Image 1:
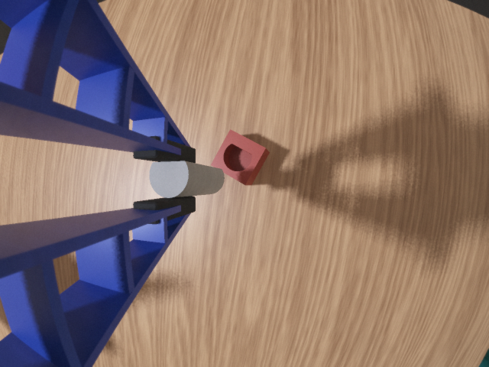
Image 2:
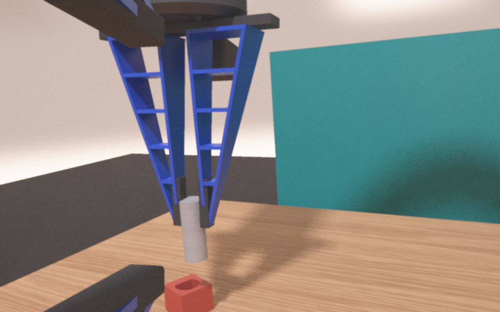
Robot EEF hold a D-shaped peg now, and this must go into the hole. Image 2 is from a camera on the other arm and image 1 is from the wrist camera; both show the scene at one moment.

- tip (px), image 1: (209, 178)
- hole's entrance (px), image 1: (237, 156)
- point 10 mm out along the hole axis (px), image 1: (232, 154)
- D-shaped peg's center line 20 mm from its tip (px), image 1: (191, 176)
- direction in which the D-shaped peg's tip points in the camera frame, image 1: [0.23, 0.02, 0.97]
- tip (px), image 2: (195, 258)
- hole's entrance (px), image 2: (187, 284)
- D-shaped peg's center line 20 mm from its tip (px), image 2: (193, 228)
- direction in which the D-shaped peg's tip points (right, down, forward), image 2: [0.07, 0.98, 0.16]
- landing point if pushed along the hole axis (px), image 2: (198, 291)
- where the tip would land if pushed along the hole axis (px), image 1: (223, 179)
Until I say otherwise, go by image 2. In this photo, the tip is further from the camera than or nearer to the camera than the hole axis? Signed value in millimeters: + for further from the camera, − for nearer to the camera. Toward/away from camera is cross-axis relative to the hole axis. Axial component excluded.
-13.4
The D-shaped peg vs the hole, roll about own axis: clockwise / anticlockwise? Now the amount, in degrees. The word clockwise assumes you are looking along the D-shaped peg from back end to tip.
29.4 deg anticlockwise
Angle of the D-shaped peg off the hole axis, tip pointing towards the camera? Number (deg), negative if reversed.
0.0
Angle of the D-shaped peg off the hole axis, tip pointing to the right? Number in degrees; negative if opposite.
0.0
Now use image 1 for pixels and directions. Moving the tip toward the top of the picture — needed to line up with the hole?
yes
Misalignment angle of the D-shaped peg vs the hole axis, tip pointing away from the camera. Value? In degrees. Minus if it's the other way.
0.0
